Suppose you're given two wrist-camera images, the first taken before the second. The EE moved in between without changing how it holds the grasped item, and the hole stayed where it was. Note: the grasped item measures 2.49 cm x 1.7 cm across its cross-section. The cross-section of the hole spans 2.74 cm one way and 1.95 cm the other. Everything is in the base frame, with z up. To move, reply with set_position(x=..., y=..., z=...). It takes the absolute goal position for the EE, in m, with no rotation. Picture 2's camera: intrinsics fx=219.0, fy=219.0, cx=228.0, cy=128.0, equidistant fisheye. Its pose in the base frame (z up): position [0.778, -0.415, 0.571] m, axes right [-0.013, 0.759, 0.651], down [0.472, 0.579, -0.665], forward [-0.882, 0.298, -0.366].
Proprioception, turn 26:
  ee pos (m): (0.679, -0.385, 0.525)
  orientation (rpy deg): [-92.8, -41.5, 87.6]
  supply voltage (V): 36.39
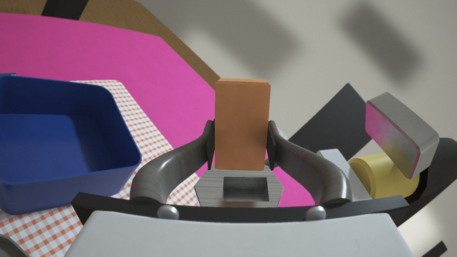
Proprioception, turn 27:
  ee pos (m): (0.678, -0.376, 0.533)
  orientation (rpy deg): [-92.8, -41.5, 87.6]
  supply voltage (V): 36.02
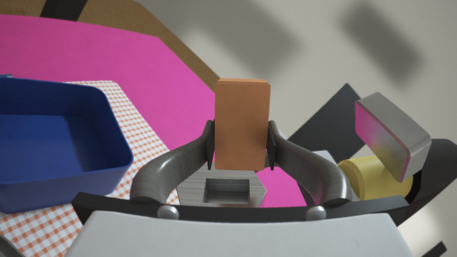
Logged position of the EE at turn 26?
(0.679, -0.385, 0.525)

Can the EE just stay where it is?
set_position(x=0.678, y=-0.376, z=0.533)

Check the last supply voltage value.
36.02 V
